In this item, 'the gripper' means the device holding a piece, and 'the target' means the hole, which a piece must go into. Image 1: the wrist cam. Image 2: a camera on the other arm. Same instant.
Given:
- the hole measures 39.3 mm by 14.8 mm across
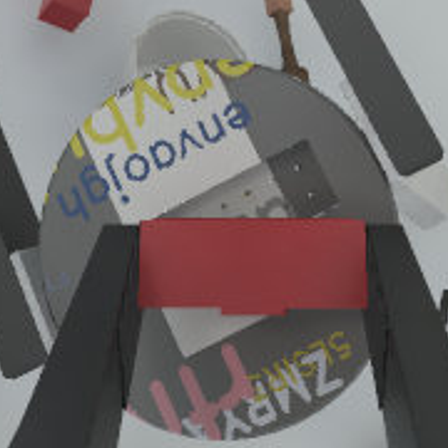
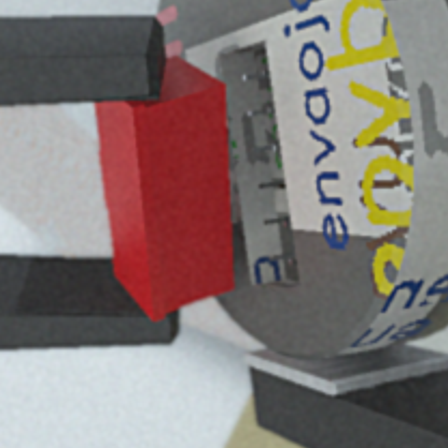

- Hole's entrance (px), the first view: (238, 215)
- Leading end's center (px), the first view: (252, 256)
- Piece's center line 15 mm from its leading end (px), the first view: (252, 263)
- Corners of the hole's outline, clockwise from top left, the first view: (138, 225), (306, 138), (340, 204), (169, 293)
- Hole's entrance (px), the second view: (258, 169)
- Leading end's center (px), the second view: (207, 174)
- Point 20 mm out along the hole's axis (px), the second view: (139, 186)
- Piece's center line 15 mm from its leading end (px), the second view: (125, 200)
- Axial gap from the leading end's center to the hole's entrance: 5 mm
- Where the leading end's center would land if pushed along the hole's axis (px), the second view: (233, 170)
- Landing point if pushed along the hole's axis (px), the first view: (256, 252)
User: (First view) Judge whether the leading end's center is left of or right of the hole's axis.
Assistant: Right
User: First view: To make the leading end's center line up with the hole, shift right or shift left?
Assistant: Left
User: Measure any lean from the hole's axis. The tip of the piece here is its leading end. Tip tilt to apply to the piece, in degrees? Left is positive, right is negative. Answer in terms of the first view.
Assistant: -8°
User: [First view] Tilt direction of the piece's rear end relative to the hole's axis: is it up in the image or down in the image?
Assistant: Up
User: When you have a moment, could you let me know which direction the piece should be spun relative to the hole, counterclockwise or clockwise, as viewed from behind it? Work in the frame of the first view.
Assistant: Counterclockwise
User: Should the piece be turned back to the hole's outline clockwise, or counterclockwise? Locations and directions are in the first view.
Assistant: counterclockwise
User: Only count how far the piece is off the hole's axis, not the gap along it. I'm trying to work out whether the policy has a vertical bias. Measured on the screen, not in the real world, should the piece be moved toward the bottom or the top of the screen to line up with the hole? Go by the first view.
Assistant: Top
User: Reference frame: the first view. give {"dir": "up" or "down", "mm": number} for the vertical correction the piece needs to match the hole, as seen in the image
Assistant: {"dir": "up", "mm": 7}
